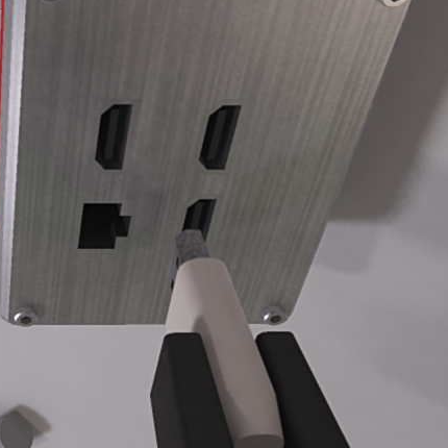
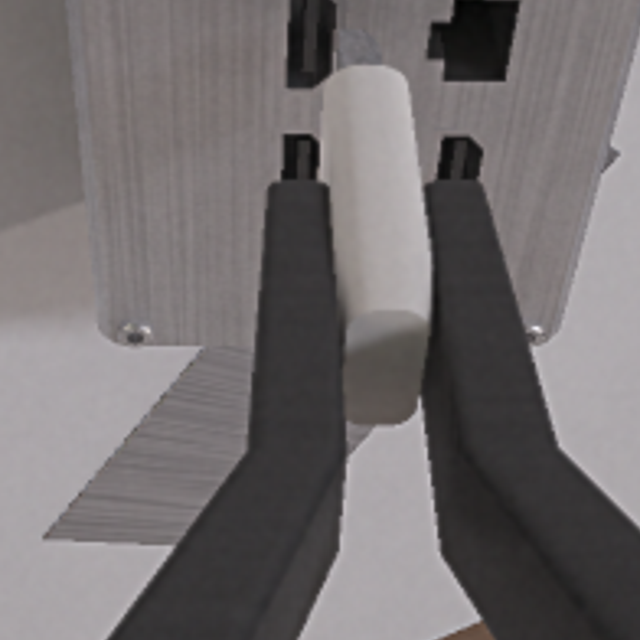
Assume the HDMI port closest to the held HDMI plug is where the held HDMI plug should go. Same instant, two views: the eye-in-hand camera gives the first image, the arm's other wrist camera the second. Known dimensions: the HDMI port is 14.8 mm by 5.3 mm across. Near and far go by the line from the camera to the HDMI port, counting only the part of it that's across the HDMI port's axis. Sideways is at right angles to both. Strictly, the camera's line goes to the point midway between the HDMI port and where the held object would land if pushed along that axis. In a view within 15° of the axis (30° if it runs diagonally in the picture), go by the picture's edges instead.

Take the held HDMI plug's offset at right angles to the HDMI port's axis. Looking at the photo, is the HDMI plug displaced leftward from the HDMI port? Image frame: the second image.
No
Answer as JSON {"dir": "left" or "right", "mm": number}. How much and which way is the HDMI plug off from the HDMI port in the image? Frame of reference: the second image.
{"dir": "right", "mm": 5}
